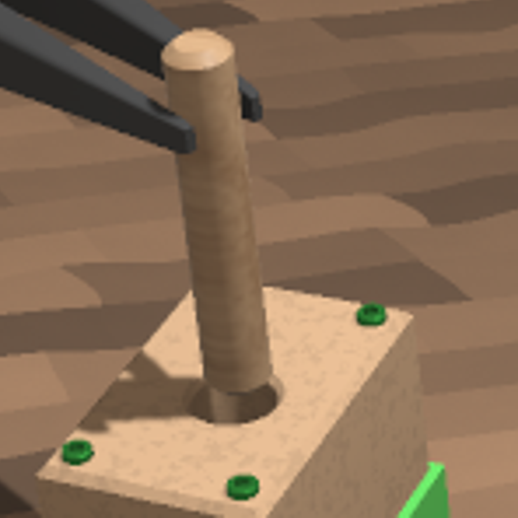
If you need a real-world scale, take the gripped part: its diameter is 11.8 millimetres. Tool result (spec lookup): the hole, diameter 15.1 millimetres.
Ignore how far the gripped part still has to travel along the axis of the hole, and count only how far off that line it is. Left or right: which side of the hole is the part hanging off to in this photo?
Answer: right

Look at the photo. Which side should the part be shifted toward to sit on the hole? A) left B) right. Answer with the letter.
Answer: A

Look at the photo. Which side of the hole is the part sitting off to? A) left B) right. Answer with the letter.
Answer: B
